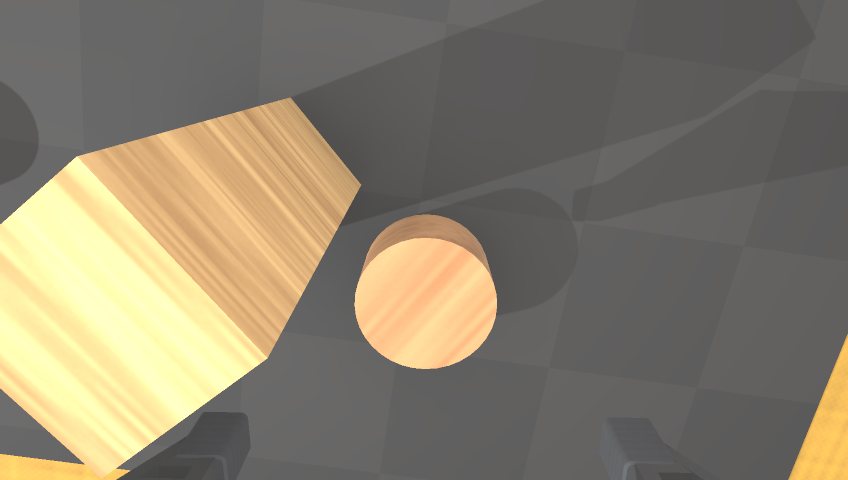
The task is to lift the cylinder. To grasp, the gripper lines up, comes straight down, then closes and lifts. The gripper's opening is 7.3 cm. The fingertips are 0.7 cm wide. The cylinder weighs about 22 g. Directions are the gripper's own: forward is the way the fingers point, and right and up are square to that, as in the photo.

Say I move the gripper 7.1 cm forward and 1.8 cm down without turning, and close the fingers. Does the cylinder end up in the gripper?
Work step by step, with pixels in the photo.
Open fingertips: [317, 347] and [535, 350]
Their height above the table: 1.2 cm
Way in: clear.
The fingers overlap it by 1.5 cm from their tips.
They meet a corner or a slope.
That's too steep for friction to hold.
Answer: No.
